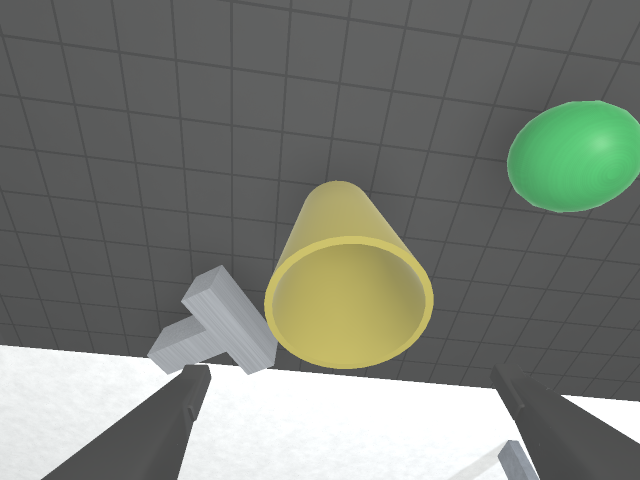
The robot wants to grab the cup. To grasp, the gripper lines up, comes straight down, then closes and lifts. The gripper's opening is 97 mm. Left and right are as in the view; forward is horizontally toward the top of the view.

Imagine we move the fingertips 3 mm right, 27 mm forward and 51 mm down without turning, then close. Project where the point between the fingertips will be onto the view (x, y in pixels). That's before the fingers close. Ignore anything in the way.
(350, 235)

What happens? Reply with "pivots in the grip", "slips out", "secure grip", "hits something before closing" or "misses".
slips out

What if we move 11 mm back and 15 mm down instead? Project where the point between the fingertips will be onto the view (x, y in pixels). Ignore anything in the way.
(346, 359)

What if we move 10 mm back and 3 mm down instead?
(348, 383)

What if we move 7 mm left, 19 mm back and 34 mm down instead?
(328, 338)
